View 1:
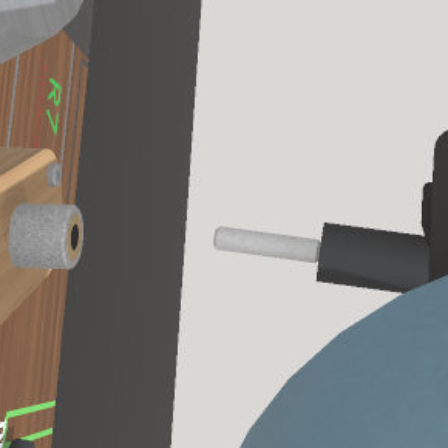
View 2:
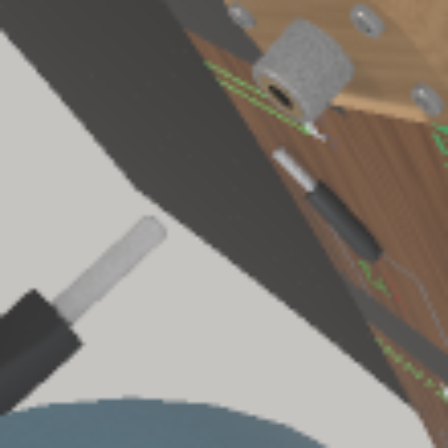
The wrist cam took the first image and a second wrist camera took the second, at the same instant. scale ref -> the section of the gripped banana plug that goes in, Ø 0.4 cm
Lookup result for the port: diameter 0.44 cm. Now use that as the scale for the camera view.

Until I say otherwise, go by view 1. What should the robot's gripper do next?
Swing the gripped banana plug's back end 6 deg up in the image, pivoting on its tip. Shift the gripped banana plug 0.7 mm down in the image and 2.1 mm closer to the camera. Then push it straight in.
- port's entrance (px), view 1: (74, 237)
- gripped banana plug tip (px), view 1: (214, 237)
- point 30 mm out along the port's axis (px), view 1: (253, 243)
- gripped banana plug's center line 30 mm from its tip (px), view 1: (391, 261)
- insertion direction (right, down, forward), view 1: [-1.00, -0.03, 0.01]
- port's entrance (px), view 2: (281, 97)
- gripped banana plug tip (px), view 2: (158, 223)
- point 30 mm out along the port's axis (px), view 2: (128, 264)
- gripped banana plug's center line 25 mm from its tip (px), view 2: (17, 353)
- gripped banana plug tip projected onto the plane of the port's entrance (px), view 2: (273, 95)
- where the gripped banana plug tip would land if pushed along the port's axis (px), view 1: (78, 232)

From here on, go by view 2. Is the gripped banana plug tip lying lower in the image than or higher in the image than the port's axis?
higher

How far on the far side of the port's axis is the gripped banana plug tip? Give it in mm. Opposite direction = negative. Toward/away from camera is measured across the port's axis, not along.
2.0

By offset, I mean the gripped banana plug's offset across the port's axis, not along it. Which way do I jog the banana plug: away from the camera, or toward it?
toward
